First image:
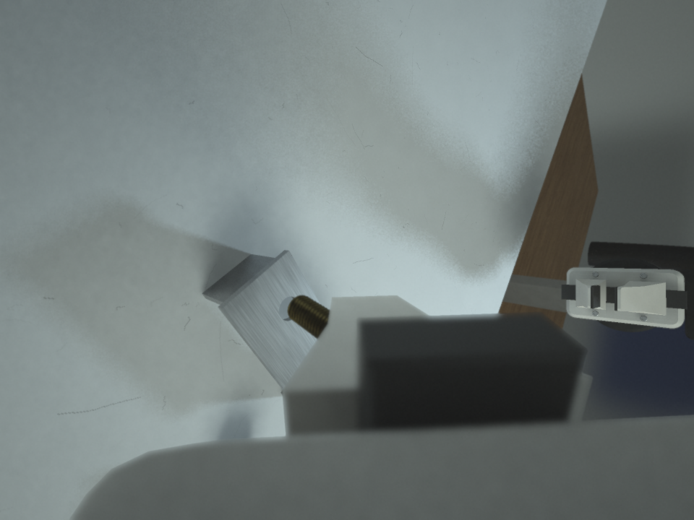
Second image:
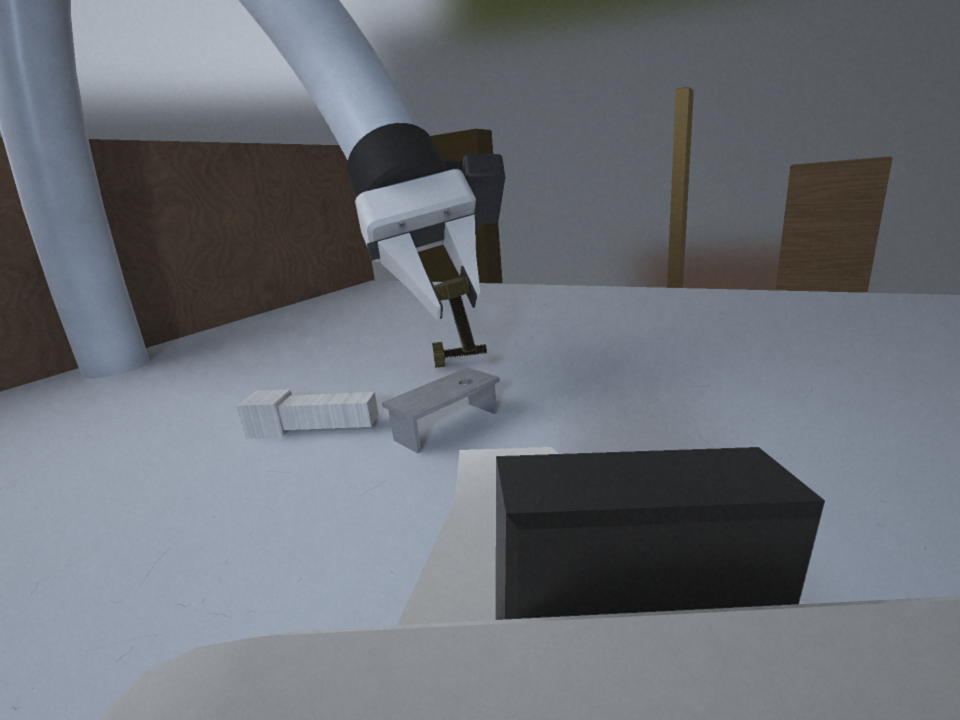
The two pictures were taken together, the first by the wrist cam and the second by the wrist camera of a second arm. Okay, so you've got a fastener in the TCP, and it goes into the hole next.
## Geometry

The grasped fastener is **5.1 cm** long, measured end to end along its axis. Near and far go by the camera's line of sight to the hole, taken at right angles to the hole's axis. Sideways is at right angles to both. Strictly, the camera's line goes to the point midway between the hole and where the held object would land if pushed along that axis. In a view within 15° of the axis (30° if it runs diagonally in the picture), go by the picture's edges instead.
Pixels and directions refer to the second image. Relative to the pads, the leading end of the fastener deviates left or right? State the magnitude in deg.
0 degrees
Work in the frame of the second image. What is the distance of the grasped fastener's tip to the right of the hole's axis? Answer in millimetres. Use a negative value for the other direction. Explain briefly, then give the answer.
Leading end at [469, 349], hole at [465, 382]
Gap along the axis ≈ 20.3 mm
Pushed straight in, it lands at [472, 375]
Its miss has a component of 7.0 px right
Scale that way ≈ 1.38 px/mm
Offset = 7.0 / 1.38 = 5.1 mm
=> 5.1
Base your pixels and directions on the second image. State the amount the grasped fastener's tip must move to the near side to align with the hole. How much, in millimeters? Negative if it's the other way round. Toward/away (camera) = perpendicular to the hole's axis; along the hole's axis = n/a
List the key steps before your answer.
The second image: leading end at [469, 349], hole at [465, 382]
The first image: leading end at [298, 307], hole at [289, 308]
Let g be the gap along the axis, d the offset away from the second image's camera, and s the offset to the right in the second image
s ≈ 5.1 mm
In the second image it looks 22.8 mm out along the axis: 0.93 g + 0.38 d = 22.8
In the first image it looks 3.0 mm out along the axis: 0.61 g - 0.75 d - 0.25 s = 3.0
Solving: g = 20.1 mm, d = 10.7 mm
=> 10.7
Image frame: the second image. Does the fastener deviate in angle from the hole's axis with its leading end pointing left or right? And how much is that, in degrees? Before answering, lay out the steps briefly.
Leading end at [469, 349]
50 mm back along its center line: [450, 282]
If it were straight, that would be at [462, 281]
The difference has a component of 12.3 px left
At about 1.45 px/mm, that's 12.3 / 1.45 = 8.5 mm
Its tail end leans asin(8.5 / 50) = 10° that way, so its leading end points right
=> 10 degrees right
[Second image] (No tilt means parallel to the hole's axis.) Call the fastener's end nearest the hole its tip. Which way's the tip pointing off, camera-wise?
Toward the camera.
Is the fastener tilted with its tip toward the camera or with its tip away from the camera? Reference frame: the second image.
It's tilted 3° with its tip toward the camera.
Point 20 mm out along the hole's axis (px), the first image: [319, 318]
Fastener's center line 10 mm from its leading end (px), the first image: [314, 318]
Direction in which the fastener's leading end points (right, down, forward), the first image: [-0.63, -0.24, 0.74]
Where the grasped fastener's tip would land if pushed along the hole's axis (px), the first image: [268, 297]
